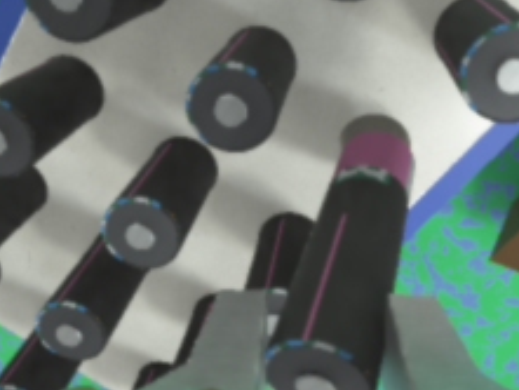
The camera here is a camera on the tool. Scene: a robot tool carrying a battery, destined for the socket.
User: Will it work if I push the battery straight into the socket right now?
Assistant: No. Swing the battery's back end 11° to the right and 7° nearer to the camera, pivoting on its tip. Shift the battery 0.6 mm to the left and 0.7 mm nearer to the camera. Then push it straight in.
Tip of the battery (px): (377, 163)
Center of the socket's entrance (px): (373, 148)
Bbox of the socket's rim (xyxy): [336, 113, 411, 181]
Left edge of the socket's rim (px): (337, 151)
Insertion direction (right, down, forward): [0.13, -0.42, 0.90]
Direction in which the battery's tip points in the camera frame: [0.29, -0.53, 0.80]
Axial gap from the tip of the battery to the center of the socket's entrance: 7.9 mm
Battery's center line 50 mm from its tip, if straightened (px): (388, 285)
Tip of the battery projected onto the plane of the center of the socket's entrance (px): (376, 150)
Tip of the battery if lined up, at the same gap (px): (374, 160)
